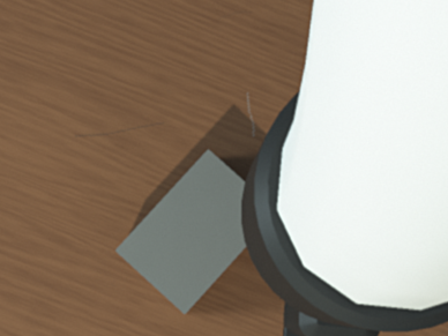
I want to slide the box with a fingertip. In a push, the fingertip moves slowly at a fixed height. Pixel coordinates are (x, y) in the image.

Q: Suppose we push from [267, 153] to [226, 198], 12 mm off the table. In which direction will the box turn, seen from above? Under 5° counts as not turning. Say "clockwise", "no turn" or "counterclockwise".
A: no turn
